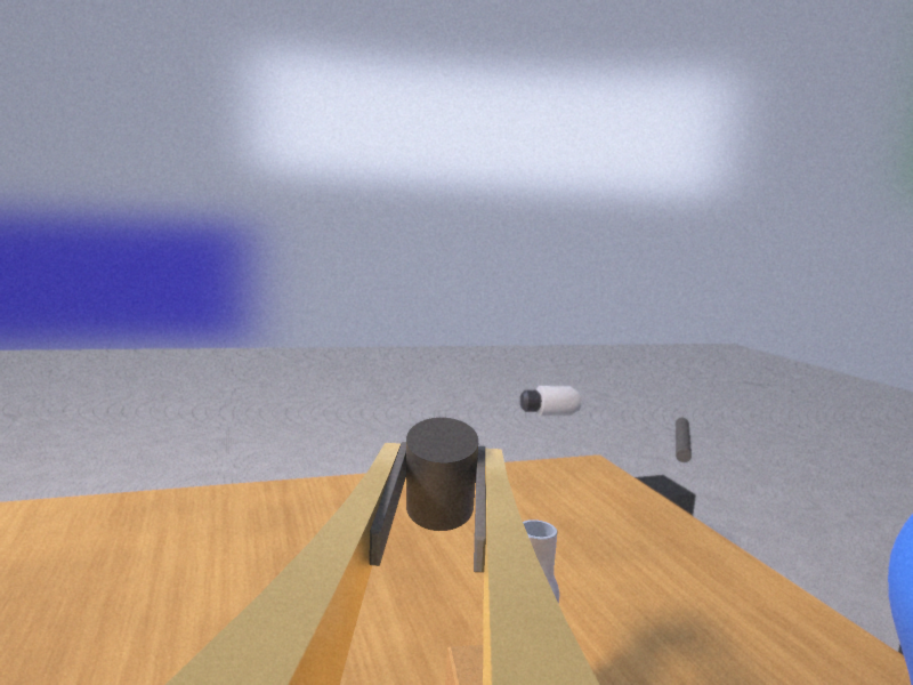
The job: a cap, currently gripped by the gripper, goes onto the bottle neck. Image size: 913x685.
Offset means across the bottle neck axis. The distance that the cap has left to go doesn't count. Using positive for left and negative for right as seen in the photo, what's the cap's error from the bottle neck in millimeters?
+23.4 mm
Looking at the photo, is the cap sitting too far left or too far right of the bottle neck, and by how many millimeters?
Too far left, 23.4 mm
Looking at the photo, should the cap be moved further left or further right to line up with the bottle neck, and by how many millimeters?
Further right, 23.4 mm
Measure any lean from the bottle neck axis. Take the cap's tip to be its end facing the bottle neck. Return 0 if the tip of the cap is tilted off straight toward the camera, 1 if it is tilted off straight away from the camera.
1
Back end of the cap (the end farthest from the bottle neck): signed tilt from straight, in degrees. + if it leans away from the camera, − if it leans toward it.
-18°
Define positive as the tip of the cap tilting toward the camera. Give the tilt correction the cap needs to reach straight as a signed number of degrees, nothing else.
18
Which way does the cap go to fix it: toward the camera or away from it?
Away from the camera, 21.6 mm.
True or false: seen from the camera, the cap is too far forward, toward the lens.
True
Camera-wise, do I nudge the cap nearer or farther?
farther
